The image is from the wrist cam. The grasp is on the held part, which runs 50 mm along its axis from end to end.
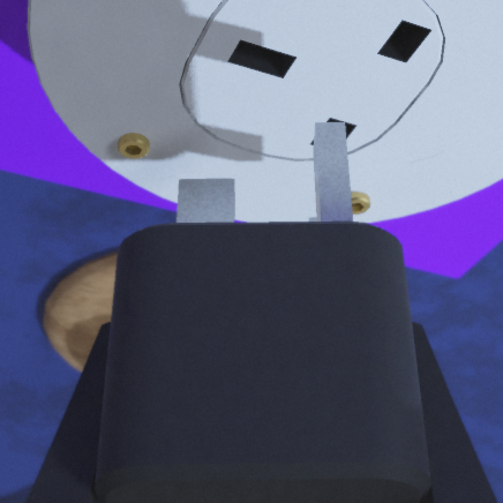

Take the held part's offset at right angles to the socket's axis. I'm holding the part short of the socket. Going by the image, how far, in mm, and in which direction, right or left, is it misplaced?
8 mm, left

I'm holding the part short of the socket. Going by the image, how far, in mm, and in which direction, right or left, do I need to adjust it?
8 mm, right

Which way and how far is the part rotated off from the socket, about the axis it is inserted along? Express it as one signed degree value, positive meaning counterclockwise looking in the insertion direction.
+24°

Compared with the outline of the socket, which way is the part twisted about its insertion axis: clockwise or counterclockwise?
It's twisted counterclockwise.

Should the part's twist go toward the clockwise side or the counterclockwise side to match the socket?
clockwise

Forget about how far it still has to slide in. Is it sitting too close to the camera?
No

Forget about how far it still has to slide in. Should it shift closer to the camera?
Yes

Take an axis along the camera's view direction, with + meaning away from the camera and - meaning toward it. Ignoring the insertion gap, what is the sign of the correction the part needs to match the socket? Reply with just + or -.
-
